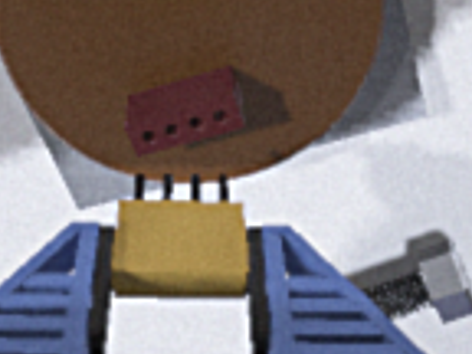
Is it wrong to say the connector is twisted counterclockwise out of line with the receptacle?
Yes
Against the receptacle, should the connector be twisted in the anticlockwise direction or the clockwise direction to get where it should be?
anticlockwise
